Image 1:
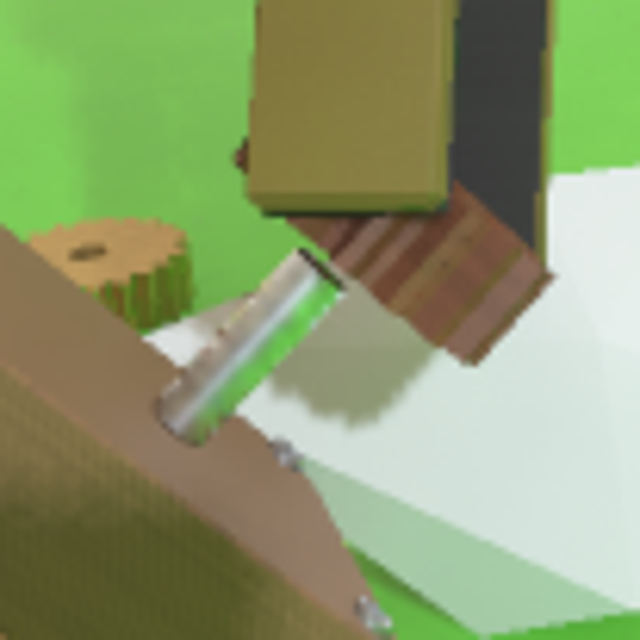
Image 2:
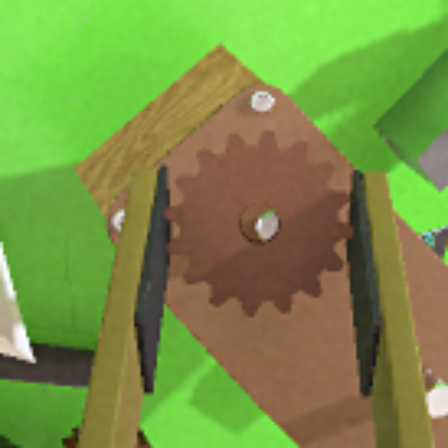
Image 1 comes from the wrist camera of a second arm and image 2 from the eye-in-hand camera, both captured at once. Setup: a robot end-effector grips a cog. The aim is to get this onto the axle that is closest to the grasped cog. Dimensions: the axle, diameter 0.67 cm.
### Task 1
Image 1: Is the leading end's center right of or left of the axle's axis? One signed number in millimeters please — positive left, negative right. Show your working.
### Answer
Leading end at (354, 261), axle at (324, 266)
Gap along the axis ≈ 2.2 mm
Pushed straight on, it lands at (339, 277)
Its miss has a component of 17.9 px right
Scale that way ≈ 9.87 px/mm
Offset = 17.9 / 9.87 = 1.8 mm
Final answer: -1.8

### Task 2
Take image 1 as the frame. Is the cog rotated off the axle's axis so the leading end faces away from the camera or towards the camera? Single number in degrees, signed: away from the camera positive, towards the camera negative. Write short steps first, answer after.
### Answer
If it were straight, the cog would be seen about 85° from end-on
It's seen about 85° from end-on
Its back end leans 85 - 85 = 0°
Final answer: 0

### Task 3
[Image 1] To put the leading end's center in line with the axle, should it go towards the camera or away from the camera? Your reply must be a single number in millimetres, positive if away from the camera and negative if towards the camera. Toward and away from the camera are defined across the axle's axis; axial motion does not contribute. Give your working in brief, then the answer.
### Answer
Leading end at (354, 261), axle at (324, 266)
Gap along the axis ≈ 2.2 mm
Pushed straight on, it lands at (339, 277)
Its miss has a component of 2.4 px away from the camera
Scale that way ≈ 0.97 px/mm
Offset = 2.4 / 0.97 = 2.5 mm
Final answer: -2.5

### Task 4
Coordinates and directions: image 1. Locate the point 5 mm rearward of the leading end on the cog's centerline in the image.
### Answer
(386, 223)

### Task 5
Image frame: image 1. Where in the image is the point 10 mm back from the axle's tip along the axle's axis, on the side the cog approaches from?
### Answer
(392, 193)

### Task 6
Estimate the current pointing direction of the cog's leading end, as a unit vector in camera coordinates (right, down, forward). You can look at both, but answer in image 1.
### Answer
[-0.67, 0.73, 0.14]

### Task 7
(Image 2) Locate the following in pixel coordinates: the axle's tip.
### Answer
(274, 227)

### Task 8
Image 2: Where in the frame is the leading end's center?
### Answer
(259, 222)

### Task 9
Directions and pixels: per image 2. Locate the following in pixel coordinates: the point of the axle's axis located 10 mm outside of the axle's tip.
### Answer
(274, 227)

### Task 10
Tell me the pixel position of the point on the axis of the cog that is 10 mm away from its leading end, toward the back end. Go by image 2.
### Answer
(259, 223)

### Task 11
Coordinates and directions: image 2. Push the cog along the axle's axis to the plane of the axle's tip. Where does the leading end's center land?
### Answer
(259, 222)

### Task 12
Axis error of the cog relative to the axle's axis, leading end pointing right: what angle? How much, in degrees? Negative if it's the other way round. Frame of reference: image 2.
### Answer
-1
